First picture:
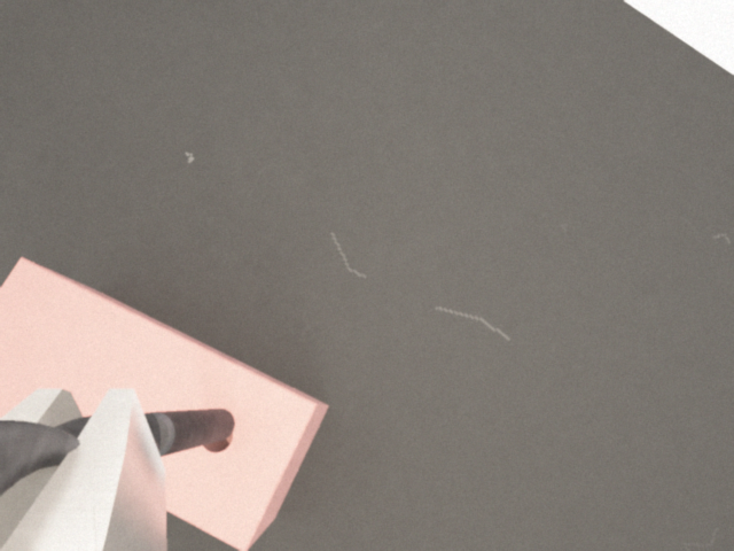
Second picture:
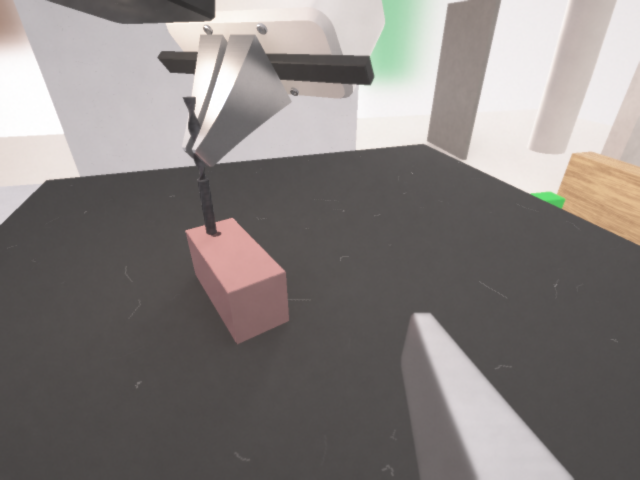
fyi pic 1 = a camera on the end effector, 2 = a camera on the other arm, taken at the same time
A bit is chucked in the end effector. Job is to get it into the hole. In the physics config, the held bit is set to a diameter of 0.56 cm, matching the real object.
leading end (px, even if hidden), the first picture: (220, 424)
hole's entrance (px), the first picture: (216, 435)
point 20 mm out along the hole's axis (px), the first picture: (178, 441)
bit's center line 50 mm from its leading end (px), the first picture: (60, 449)
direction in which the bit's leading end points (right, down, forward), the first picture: [0.01, 0.23, 0.97]
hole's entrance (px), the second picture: (216, 234)
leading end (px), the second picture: (211, 233)
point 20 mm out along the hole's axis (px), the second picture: (209, 200)
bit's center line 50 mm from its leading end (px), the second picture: (196, 139)
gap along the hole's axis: 1.4 mm
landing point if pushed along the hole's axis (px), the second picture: (212, 235)
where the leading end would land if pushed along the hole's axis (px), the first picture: (222, 424)
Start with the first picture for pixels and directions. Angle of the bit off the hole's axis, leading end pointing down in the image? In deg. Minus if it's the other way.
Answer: -1
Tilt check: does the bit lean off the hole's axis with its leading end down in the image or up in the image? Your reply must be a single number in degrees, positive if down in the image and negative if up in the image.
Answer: -1
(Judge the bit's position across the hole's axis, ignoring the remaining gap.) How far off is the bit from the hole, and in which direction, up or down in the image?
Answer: 1.9 mm up
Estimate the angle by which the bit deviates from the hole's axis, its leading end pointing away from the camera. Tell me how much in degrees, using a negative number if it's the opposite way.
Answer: -1
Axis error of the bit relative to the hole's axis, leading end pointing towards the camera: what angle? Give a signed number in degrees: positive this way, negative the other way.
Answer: 1
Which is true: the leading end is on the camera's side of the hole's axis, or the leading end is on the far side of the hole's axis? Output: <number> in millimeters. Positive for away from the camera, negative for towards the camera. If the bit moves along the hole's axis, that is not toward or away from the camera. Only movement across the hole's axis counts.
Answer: -1.1
